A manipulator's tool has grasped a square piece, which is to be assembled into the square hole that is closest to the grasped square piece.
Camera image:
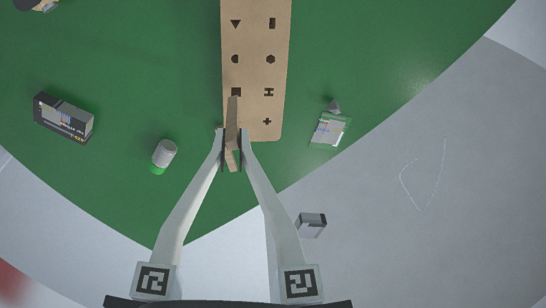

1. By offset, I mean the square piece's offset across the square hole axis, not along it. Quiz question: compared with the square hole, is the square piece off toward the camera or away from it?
Away from it

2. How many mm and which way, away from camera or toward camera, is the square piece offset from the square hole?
3.6 mm away from the camera.

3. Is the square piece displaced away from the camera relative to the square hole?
Yes

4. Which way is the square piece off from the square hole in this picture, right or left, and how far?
Left, 1.6 mm

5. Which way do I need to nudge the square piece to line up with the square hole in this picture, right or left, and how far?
Right, 1.6 mm
